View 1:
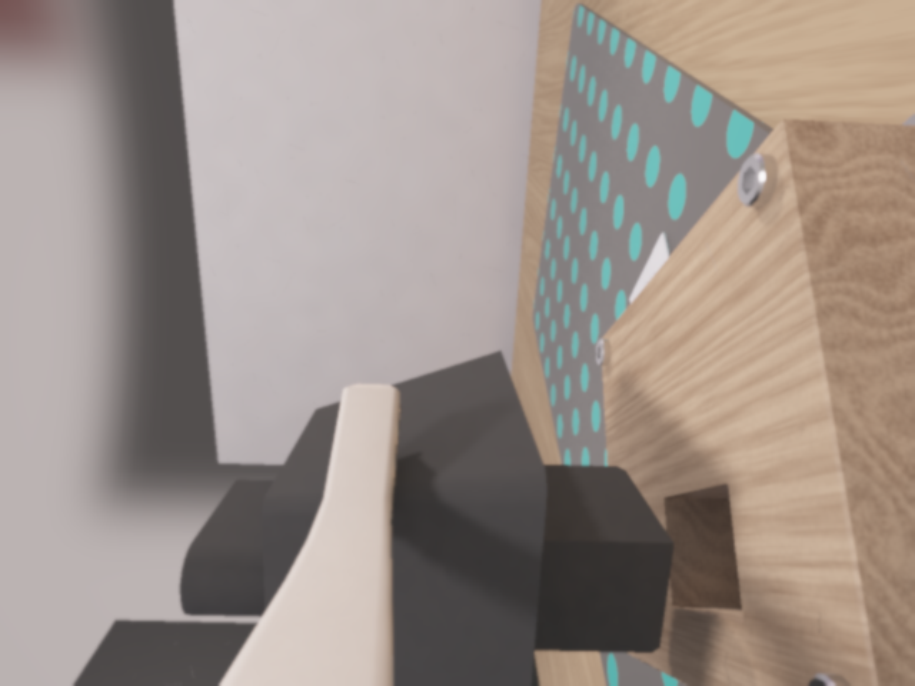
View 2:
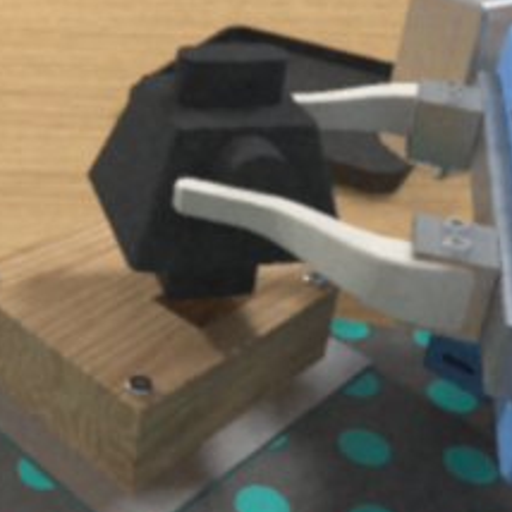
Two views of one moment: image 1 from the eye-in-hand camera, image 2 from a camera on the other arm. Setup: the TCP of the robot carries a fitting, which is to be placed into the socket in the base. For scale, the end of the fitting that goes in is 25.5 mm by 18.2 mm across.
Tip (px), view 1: [641, 550]
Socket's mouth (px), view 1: [697, 550]
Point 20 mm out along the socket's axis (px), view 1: [571, 547]
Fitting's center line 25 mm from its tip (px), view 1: [488, 546]
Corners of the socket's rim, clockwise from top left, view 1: [663, 497], [728, 483], [743, 624], [672, 606]
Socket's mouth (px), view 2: [204, 297]
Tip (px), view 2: [199, 280]
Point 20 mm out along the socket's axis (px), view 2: [213, 238]
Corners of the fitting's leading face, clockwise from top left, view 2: [149, 265], [229, 260], [251, 295], [166, 301]
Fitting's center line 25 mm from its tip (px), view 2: [210, 202]
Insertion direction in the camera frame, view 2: [-0.06, 0.90, 0.43]
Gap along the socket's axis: 8 mm
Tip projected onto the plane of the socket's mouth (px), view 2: [196, 302]
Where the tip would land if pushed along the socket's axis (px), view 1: [687, 551]

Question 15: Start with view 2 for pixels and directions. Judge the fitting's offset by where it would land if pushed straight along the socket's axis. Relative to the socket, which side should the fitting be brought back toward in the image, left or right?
Right

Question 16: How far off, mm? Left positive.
2 mm

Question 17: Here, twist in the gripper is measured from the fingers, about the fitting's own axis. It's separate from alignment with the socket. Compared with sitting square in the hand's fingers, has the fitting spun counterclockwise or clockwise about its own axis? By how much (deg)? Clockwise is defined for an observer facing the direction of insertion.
30° counterclockwise

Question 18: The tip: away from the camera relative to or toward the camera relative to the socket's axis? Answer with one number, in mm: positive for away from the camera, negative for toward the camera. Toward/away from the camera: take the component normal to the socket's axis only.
-3

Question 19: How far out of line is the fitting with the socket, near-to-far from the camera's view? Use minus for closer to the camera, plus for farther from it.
-3 mm

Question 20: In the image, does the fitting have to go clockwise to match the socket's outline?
No.

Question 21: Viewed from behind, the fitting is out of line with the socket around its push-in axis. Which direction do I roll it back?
Counterclockwise

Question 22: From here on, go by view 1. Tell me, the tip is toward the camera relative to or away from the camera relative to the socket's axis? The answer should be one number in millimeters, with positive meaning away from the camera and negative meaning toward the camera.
+4

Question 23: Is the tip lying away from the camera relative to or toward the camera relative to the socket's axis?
Away
